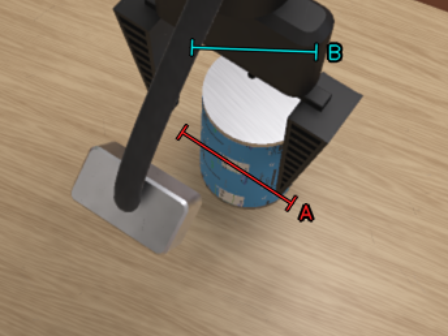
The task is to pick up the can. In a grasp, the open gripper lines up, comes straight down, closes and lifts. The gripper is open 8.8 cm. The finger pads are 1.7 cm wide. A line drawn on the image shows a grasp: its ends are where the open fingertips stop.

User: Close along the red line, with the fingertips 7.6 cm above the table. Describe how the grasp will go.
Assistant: It slips out as the fingers close.
